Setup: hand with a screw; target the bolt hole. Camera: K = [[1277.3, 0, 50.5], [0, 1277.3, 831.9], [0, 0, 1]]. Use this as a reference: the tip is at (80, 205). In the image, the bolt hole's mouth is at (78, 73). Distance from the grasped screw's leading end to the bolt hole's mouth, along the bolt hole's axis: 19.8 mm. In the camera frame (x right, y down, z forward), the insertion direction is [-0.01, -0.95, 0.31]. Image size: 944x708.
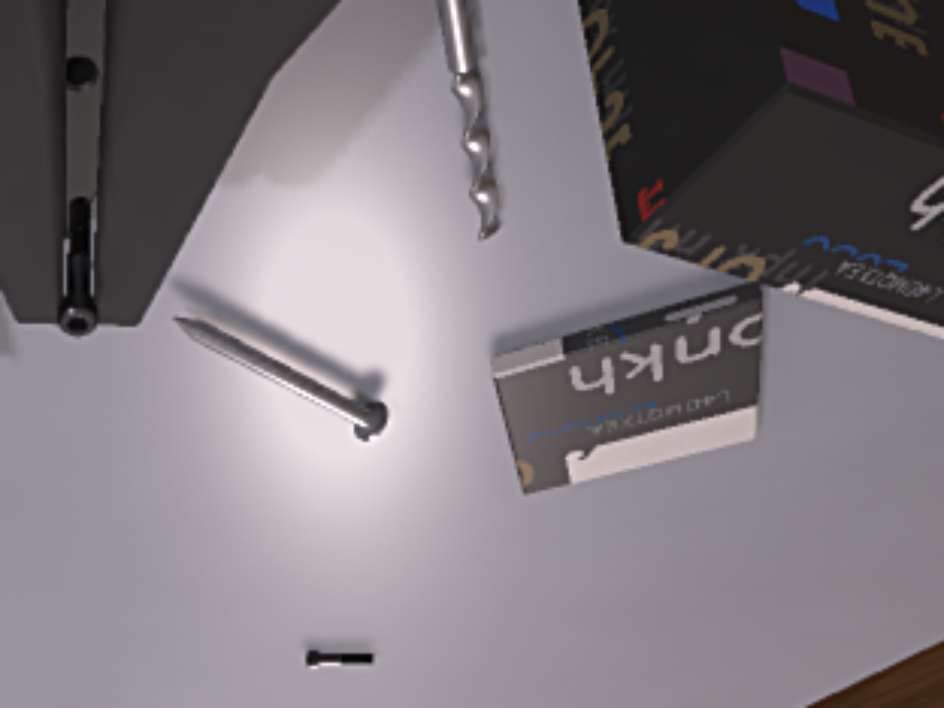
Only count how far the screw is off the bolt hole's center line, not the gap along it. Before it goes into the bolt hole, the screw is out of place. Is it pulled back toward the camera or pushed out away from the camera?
Pushed out
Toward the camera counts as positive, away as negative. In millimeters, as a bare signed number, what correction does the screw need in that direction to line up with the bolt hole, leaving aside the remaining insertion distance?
0.7
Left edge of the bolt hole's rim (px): (61, 74)
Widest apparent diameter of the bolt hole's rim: 34 px
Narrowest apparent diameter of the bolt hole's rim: 29 px
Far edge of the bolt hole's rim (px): (78, 88)
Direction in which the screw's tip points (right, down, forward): [0.03, -0.95, 0.32]
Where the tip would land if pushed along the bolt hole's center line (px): (78, 78)
